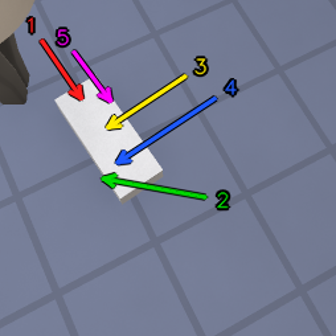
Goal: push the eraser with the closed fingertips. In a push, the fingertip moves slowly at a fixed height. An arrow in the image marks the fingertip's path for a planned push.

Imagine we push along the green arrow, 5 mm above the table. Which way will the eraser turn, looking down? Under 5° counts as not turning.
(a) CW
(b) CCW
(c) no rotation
a

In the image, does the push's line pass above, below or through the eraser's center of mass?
Below it

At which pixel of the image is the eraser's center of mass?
(108, 138)

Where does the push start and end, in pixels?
From (204, 197) to (103, 178)
